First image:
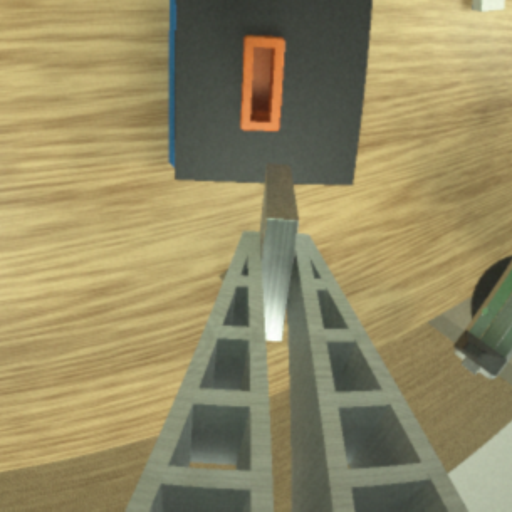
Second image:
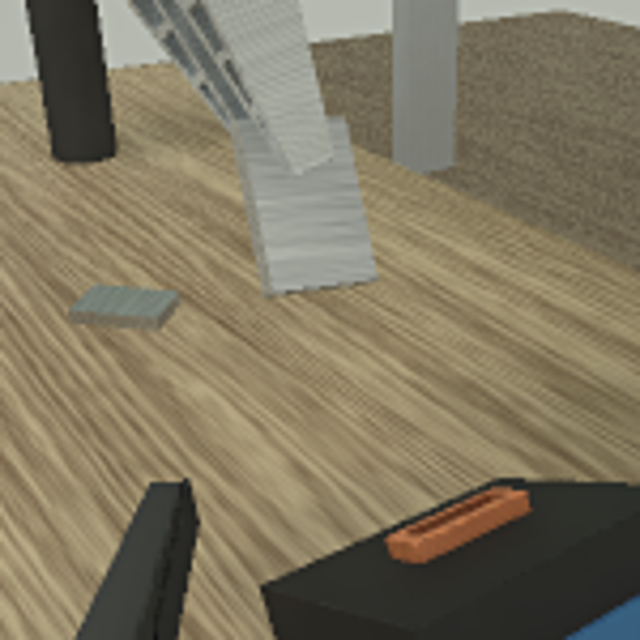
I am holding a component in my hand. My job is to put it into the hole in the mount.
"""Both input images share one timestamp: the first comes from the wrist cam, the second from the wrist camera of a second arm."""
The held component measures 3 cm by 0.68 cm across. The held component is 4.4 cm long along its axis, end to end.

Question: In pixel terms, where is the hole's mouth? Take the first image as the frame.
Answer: (262,85)
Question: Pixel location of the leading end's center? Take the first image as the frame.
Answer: (273,212)
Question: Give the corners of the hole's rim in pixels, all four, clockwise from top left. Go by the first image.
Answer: (253,46), (275,47), (270,122), (250,121)
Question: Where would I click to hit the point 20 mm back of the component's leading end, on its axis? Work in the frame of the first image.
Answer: (273,239)
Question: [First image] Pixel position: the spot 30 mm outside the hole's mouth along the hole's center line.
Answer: (267,105)
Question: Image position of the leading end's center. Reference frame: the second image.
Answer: (321,289)
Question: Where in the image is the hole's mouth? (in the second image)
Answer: (456,513)
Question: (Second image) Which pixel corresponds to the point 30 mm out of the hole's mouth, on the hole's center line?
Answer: (427,410)
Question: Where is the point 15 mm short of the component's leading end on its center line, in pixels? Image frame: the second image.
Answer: (310,232)
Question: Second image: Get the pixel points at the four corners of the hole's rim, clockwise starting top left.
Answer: (402,533), (490,492), (509,494), (419,536)
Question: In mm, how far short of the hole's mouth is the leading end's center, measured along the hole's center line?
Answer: 69.8 mm
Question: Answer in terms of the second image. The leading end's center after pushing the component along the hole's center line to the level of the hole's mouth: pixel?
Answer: (396,542)
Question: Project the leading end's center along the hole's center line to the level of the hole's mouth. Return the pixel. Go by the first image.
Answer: (261,133)
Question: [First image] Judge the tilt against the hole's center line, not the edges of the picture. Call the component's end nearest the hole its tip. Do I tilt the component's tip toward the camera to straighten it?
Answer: Yes.
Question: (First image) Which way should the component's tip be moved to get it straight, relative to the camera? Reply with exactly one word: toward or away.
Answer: toward
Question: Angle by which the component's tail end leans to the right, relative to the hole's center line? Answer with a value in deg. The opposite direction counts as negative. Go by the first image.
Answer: -2
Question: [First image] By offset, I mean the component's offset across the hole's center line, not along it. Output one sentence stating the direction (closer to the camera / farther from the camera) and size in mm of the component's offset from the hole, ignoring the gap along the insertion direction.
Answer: The component is 20.8 mm farther from the camera.
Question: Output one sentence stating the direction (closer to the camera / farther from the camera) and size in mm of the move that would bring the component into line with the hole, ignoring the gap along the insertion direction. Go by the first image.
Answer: Move it 20.8 mm closer to the camera.
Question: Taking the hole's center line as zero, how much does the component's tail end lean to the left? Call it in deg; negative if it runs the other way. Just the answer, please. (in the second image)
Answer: -5
